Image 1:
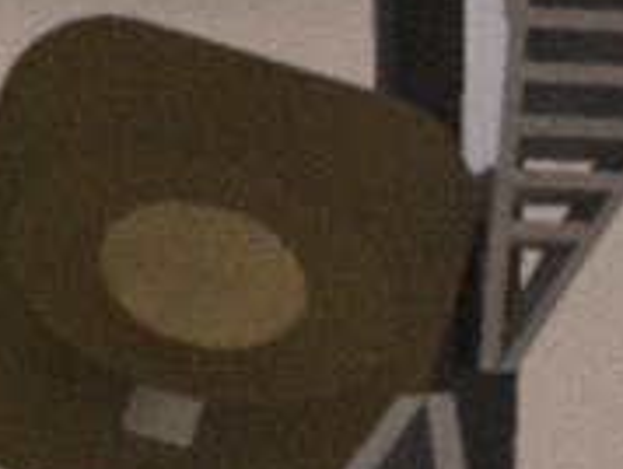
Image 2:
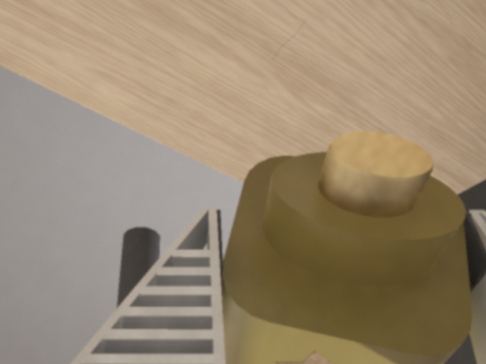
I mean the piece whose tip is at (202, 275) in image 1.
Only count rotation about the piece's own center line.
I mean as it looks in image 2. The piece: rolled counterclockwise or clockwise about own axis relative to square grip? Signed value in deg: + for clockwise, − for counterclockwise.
+14

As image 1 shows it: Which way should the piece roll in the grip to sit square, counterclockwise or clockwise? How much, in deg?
counterclockwise, 14°

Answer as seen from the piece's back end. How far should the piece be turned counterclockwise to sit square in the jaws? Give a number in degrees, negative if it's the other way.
-14
